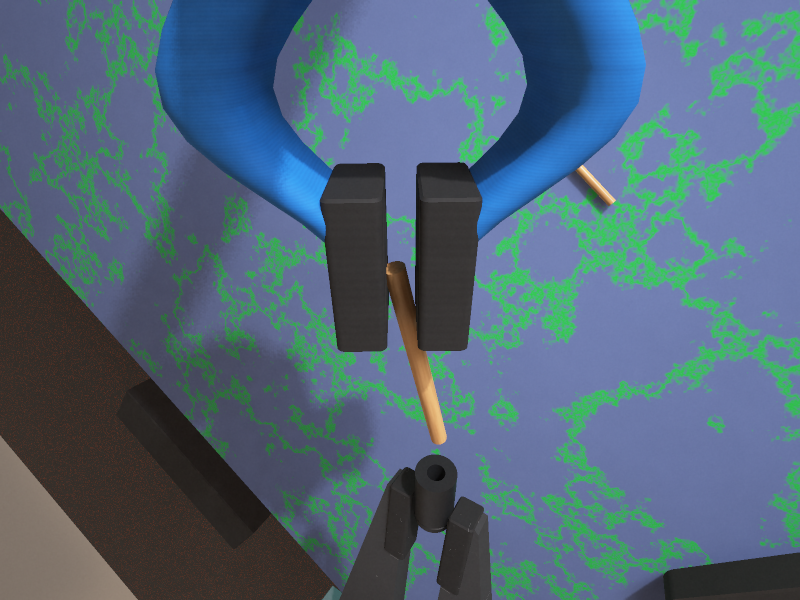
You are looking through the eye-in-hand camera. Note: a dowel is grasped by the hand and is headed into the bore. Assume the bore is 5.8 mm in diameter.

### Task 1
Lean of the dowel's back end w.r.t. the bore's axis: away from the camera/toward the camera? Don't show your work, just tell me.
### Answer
toward
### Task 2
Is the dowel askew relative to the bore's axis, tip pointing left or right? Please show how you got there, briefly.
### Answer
Tip at (438, 437)
50 mm back along its center line: (404, 307)
If it were straight, that would be at (447, 292)
The difference has a component of 41.3 px left
At about 4.52 px/mm, that's 41.3 / 4.52 = 9.1 mm
Its back end leans asin(9.1 / 50) = 10° that way, so its tip points right
So: right
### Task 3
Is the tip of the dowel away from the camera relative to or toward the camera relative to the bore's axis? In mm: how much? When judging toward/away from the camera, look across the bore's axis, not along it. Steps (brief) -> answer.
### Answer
Tip at (438, 437), bore at (436, 472)
Gap along the axis ≈ 16.7 mm
Pushed straight in, it lands at (436, 472)
Its miss has a component of 0.6 px away from the camera
Scale that way ≈ 2.85 px/mm
Offset = 0.6 / 2.85 = 0.2 mm
So: away, 0.2 mm
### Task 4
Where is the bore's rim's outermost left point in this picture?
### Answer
(426, 471)
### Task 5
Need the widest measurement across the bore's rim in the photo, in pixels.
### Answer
19 px
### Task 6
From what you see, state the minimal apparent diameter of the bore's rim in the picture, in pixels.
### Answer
16 px
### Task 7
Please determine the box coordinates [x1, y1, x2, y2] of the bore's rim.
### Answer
[426, 464, 445, 481]
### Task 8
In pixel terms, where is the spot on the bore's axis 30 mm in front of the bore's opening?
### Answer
(440, 406)
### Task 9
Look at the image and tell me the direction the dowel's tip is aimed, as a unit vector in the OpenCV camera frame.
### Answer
[0.20, 0.76, 0.61]
